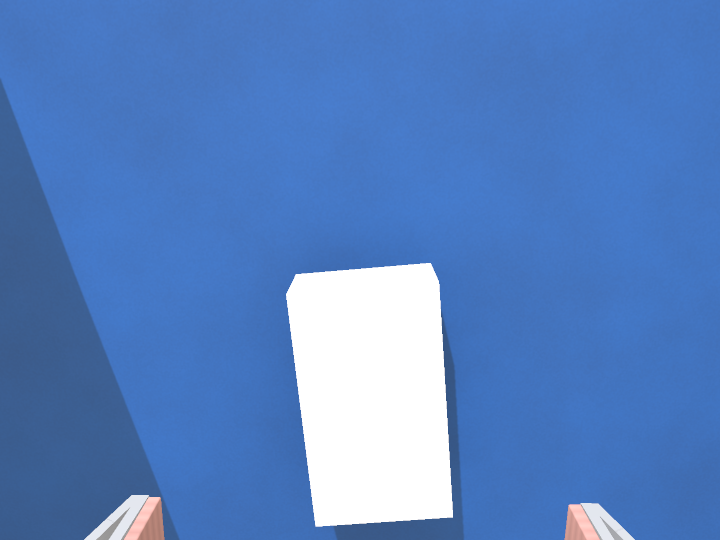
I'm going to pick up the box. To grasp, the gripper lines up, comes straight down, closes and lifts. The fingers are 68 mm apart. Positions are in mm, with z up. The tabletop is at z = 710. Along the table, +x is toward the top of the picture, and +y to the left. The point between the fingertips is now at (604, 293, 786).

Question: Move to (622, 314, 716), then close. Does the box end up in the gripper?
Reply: No.

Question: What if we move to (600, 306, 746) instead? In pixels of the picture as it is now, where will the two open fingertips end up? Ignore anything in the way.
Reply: (172, 428) and (456, 433)

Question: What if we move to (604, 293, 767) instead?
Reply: (197, 461) and (532, 467)

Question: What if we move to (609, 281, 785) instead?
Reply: (235, 497) and (639, 504)
